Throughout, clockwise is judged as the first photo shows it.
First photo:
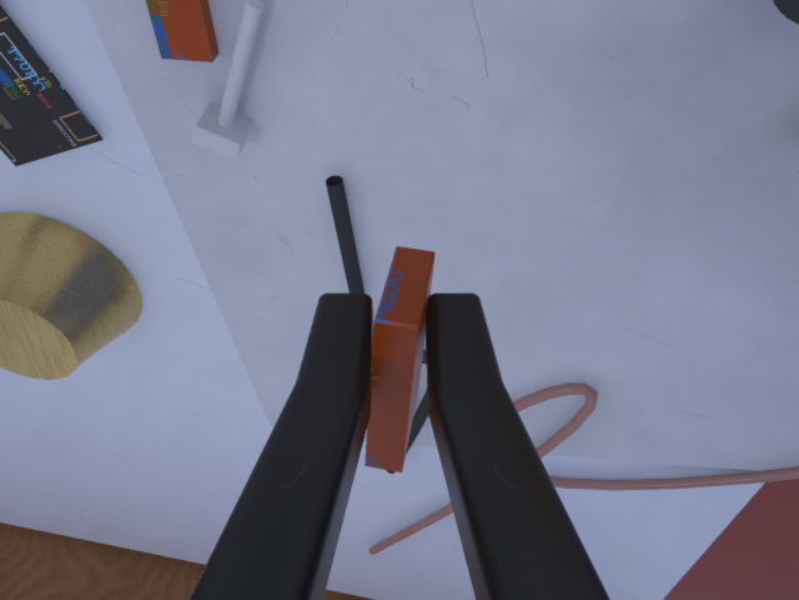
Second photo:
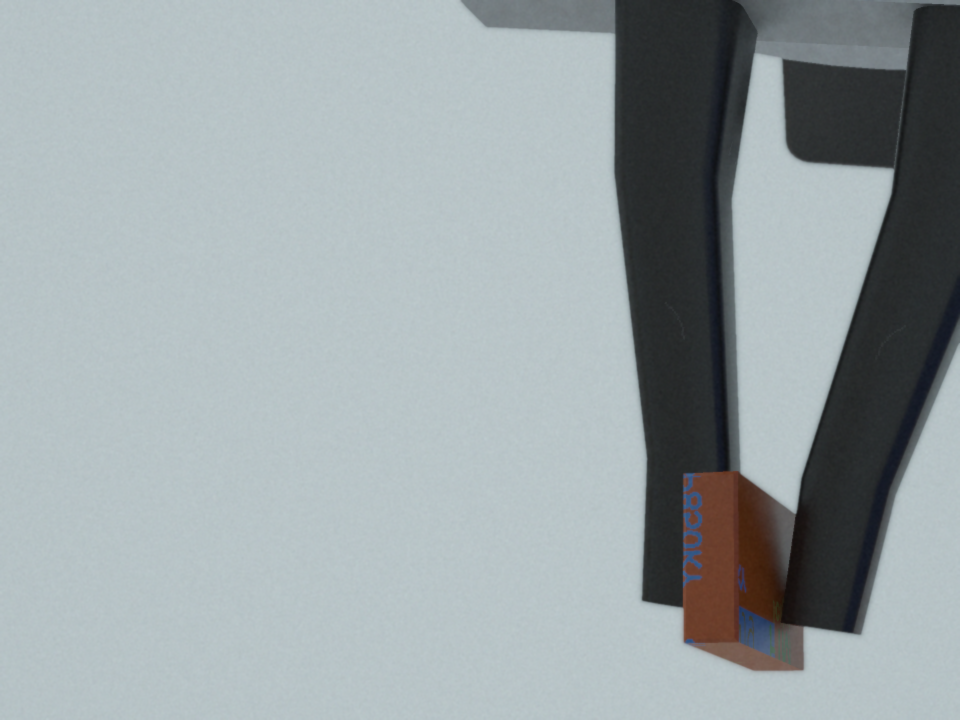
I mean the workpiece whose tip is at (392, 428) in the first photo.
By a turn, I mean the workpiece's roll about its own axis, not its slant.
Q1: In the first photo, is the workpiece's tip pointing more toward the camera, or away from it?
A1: Away

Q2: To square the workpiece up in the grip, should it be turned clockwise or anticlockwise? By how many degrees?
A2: 9 deg anticlockwise
